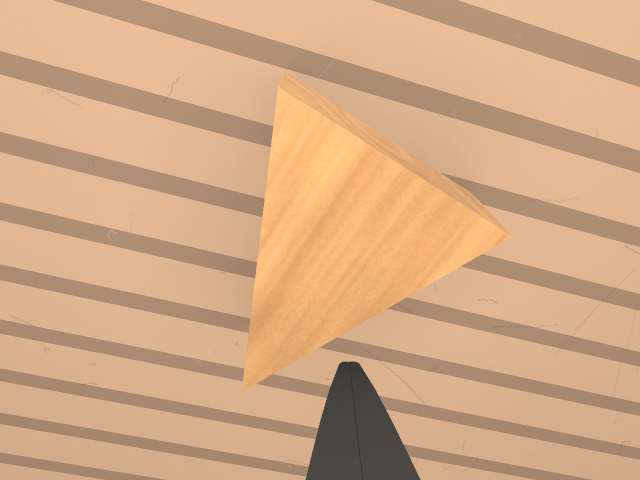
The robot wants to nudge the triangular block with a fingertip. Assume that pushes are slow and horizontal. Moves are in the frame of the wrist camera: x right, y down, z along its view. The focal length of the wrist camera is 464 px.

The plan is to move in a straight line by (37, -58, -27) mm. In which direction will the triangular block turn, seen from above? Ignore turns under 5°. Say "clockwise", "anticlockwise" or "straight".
anticlockwise

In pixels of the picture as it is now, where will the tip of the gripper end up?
(514, 145)

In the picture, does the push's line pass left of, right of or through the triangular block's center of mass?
Right of it

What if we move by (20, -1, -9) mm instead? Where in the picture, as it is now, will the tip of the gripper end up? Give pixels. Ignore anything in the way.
(424, 370)
